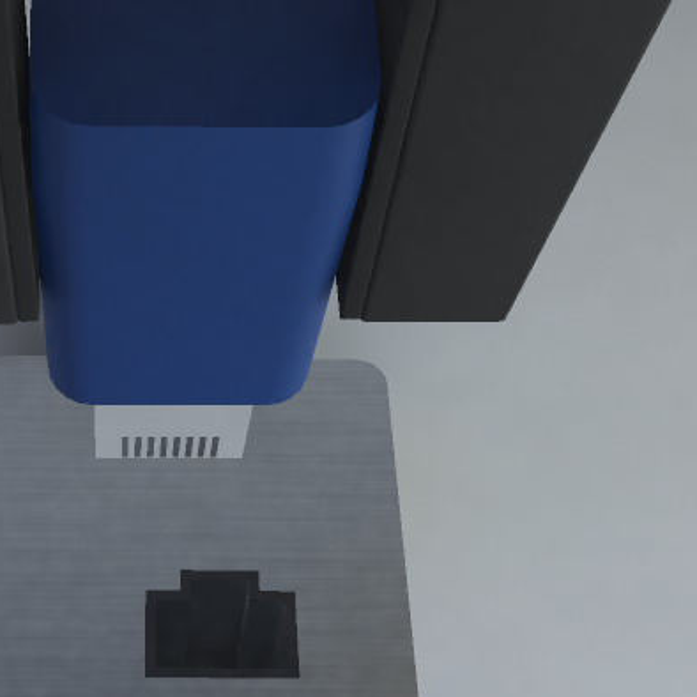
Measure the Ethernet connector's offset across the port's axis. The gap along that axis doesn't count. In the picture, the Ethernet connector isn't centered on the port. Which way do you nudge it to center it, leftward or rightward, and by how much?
Rightward, 6.2 mm
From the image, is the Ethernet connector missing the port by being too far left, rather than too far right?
Yes
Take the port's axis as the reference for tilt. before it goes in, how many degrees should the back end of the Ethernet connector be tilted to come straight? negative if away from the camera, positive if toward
-8°
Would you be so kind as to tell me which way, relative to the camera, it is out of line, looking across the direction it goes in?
Away from the camera
